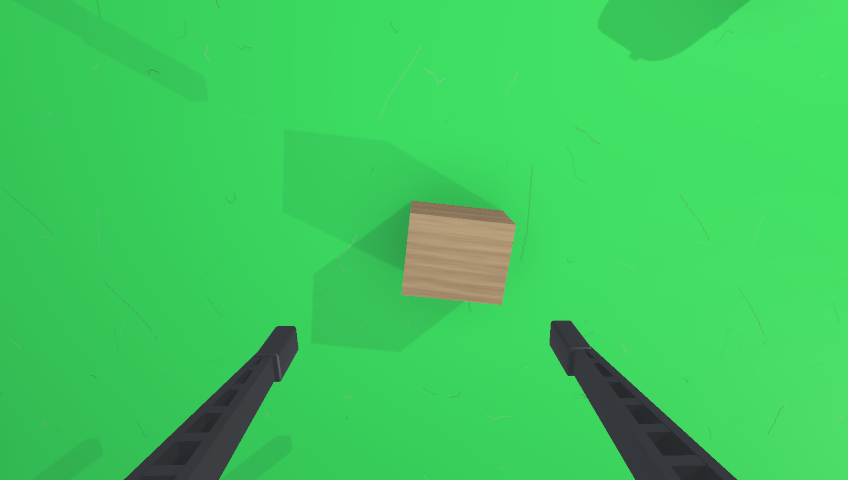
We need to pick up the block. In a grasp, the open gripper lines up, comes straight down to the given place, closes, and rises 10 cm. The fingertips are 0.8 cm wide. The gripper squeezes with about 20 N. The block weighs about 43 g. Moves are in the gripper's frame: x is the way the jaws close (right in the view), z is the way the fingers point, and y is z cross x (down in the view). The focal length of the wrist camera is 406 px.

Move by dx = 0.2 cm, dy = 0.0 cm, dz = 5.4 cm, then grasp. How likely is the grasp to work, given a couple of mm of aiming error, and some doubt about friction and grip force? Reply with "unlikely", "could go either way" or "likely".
likely

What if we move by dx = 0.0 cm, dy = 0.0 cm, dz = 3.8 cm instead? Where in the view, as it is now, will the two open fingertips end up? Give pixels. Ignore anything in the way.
(321, 298) and (525, 293)

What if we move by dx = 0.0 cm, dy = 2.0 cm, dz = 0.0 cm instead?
(302, 382) and (546, 377)
